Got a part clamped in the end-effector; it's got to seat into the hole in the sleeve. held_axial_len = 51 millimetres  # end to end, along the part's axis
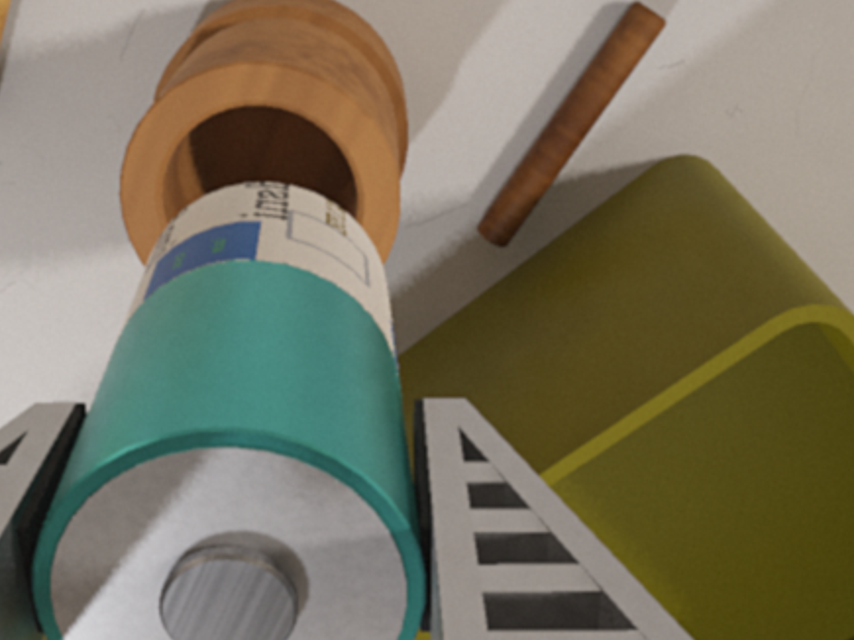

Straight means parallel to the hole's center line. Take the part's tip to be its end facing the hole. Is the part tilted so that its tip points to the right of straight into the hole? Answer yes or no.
no
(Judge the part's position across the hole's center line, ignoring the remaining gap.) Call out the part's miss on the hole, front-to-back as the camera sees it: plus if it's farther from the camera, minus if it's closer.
-5.2 mm
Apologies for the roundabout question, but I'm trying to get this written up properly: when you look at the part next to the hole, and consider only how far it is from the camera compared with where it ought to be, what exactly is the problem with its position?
It's too close to the camera
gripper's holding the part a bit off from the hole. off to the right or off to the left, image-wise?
to the right
